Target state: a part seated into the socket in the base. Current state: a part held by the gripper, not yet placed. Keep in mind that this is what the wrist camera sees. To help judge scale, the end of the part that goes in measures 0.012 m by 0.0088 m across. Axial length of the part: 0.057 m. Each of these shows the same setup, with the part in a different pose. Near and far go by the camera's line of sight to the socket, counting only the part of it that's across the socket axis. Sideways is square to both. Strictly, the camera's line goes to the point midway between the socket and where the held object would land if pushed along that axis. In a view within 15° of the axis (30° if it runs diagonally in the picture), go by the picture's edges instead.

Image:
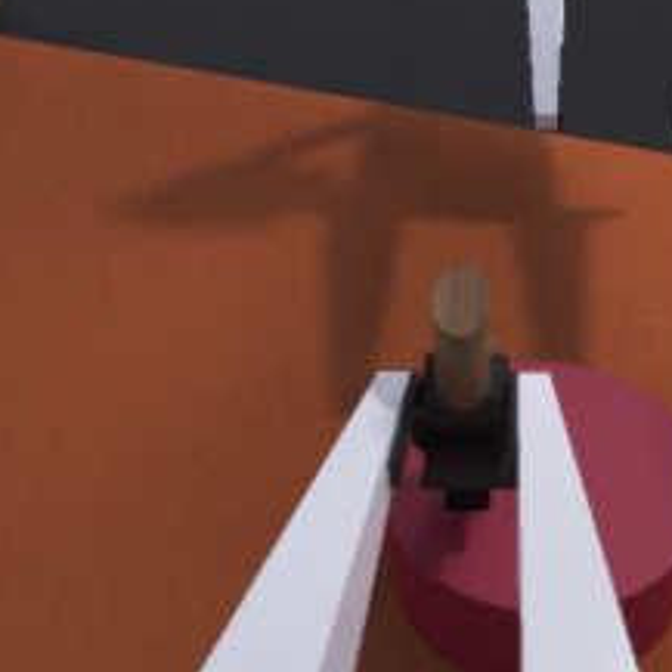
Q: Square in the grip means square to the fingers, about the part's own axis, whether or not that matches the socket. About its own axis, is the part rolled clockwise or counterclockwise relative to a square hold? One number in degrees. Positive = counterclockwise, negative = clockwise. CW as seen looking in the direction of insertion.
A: 0
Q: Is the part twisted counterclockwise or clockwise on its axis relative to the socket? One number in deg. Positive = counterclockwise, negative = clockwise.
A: 0
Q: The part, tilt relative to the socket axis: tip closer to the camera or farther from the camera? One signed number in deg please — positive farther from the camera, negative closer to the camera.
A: 0
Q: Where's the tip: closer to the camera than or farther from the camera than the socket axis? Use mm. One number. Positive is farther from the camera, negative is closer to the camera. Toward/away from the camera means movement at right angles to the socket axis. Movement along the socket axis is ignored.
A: 0
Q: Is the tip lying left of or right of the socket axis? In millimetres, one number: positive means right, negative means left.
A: 0
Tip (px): (468, 488)
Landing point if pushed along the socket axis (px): (468, 488)
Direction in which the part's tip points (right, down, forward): [-0.03, 0.72, 0.70]

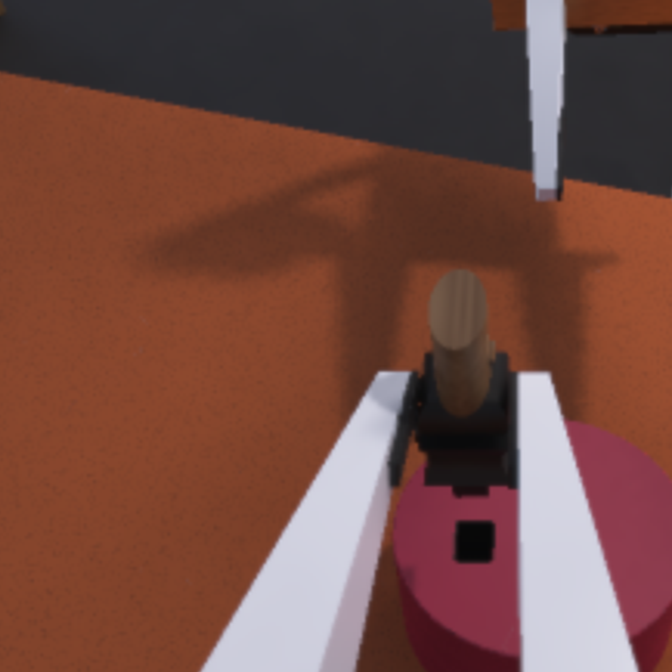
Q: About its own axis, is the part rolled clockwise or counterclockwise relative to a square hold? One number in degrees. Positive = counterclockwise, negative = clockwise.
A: 0
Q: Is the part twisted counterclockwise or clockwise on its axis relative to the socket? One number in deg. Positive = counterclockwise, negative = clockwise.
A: 0
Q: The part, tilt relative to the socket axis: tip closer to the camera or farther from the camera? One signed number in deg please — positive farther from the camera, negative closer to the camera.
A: 5
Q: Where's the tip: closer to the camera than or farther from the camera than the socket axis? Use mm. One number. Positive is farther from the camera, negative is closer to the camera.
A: 0
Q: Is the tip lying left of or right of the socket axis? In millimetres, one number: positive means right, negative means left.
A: 0
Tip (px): (472, 478)
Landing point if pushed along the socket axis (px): (474, 540)
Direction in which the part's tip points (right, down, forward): [-0.01, 0.65, 0.76]

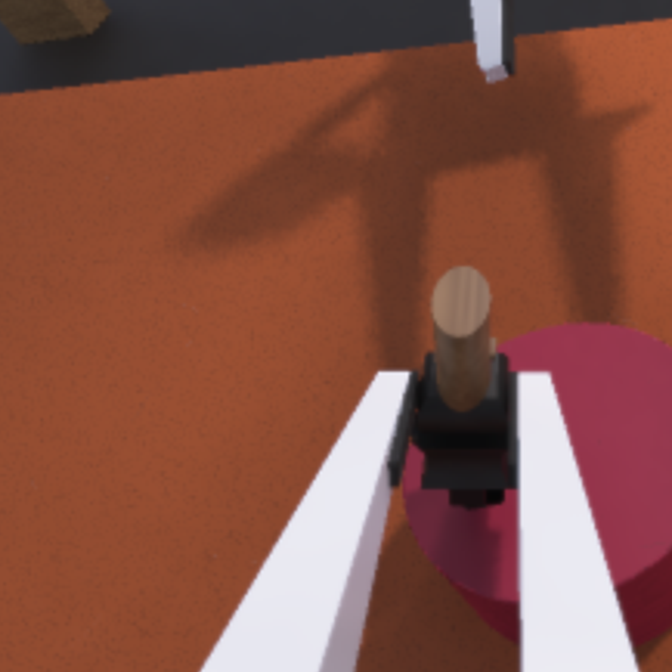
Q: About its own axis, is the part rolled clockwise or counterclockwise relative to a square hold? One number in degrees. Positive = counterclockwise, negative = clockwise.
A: 0
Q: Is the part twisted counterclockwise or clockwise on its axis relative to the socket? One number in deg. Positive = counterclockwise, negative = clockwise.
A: 0
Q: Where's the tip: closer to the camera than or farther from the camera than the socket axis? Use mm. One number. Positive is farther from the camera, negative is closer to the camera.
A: -2
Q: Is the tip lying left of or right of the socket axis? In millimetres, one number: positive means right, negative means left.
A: -4
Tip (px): (468, 488)
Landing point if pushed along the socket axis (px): (474, 495)
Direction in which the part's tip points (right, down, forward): [-0.03, 0.72, 0.70]

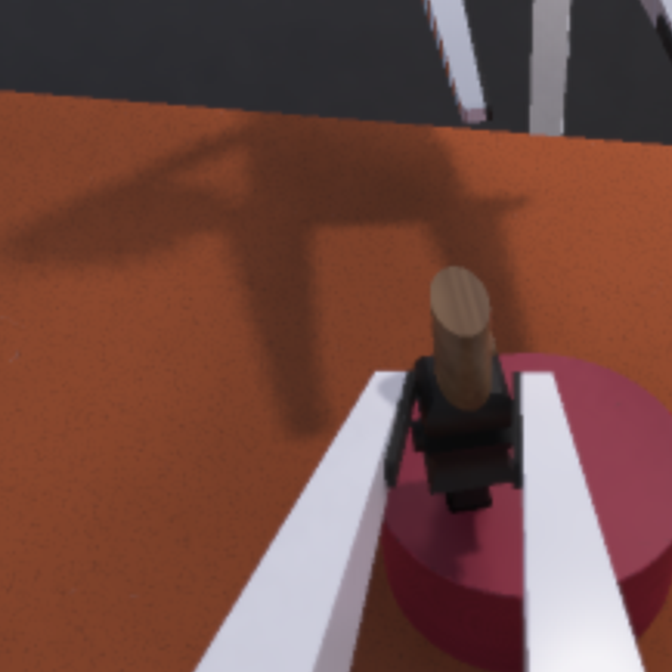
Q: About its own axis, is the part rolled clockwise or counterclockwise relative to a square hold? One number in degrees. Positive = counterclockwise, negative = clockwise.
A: 12
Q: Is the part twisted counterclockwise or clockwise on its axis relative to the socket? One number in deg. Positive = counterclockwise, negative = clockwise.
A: 0
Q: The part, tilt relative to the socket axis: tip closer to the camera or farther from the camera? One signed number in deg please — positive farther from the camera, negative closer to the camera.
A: 0
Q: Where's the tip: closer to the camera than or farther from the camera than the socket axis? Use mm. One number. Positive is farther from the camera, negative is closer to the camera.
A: 0
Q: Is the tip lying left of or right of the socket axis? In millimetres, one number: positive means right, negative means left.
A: 0
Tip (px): (467, 487)
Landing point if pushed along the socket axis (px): (467, 488)
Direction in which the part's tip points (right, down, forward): [-0.03, 0.72, 0.70]

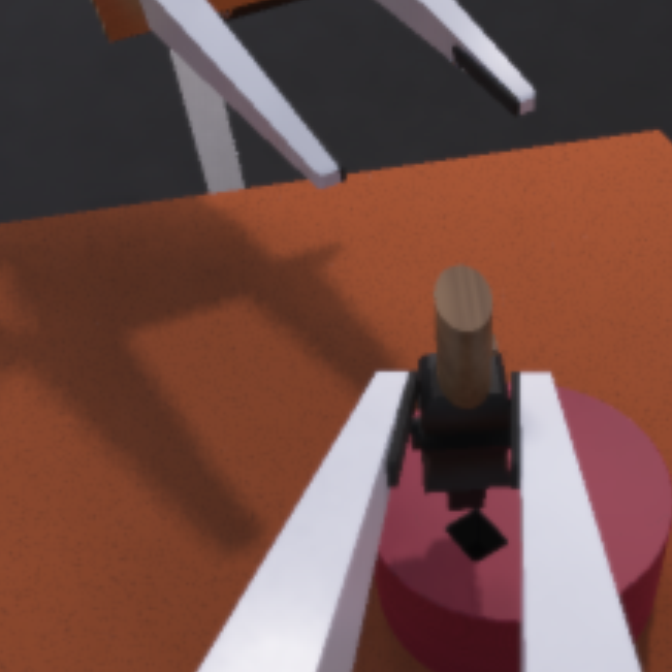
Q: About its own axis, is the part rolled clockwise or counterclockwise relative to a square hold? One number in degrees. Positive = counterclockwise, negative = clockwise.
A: 8
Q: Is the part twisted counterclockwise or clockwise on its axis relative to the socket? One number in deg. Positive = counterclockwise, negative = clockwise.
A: -30
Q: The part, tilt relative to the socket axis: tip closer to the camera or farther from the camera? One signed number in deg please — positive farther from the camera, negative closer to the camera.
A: -2
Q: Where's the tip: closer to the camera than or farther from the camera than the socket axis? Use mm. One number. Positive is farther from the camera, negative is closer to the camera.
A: 4
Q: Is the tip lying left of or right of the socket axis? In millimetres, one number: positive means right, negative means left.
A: -2
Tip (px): (464, 491)
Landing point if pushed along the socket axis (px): (466, 523)
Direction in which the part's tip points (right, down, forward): [-0.05, 0.75, 0.66]

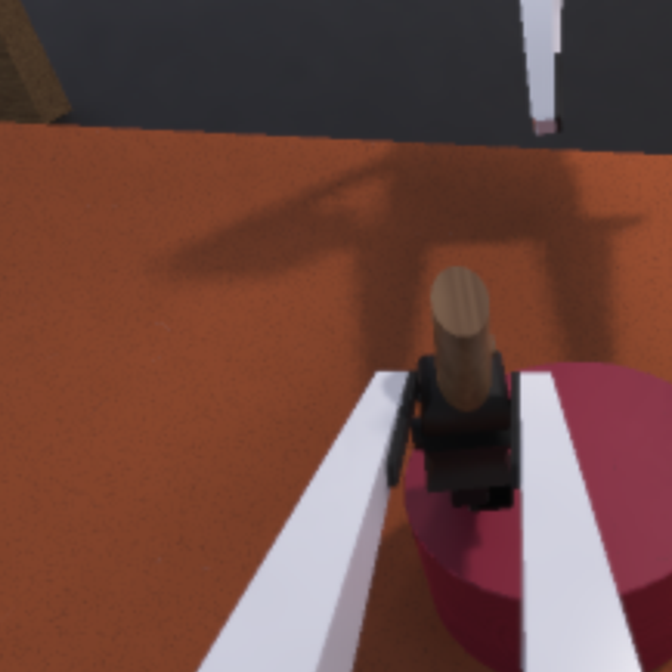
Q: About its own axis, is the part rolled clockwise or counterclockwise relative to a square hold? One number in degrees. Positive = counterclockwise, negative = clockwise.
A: 8
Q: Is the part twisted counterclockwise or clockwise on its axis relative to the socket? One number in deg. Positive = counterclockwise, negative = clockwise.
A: 8
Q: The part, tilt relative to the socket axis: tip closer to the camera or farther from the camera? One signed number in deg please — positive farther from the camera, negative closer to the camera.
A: 4
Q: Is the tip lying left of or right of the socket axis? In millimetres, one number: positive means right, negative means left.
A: -6
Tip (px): (468, 487)
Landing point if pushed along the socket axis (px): (468, 491)
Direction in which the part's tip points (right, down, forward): [-0.03, 0.72, 0.70]

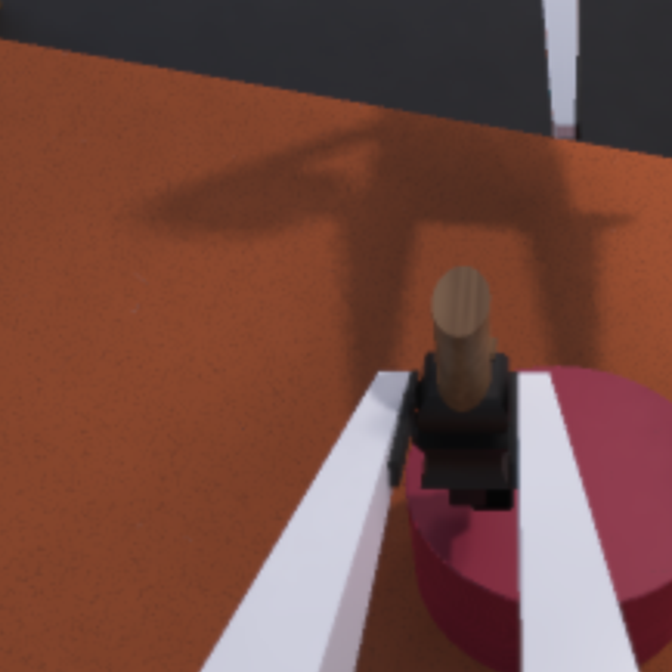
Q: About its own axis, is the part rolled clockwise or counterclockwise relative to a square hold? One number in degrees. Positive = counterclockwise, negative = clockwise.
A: 0
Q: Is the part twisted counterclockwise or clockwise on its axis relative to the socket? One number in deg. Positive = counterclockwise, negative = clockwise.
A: 0
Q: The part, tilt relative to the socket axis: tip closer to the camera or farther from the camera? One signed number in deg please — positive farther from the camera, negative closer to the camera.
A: 0
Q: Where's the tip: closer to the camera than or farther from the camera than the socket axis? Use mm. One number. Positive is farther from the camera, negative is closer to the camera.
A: -4
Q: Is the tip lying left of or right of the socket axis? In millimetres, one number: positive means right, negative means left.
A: -6
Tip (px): (468, 488)
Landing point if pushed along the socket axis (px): (469, 501)
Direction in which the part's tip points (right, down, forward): [-0.03, 0.72, 0.70]

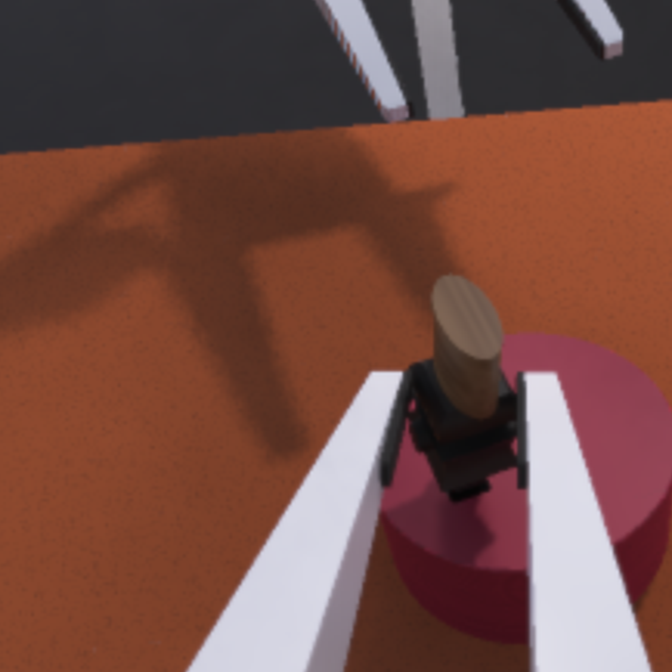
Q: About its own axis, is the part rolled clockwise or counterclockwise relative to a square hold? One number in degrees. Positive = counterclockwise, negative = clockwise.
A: 24
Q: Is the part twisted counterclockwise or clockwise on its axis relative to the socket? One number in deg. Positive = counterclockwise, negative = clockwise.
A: 2
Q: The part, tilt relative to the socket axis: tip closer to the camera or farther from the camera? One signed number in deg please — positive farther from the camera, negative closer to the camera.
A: 9
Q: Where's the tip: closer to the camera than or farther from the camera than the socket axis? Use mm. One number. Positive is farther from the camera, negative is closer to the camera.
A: 0
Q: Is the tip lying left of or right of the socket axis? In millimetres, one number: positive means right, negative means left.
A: 0
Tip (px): (462, 468)
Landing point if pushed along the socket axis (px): (463, 477)
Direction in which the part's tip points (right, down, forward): [-0.09, 0.58, 0.81]
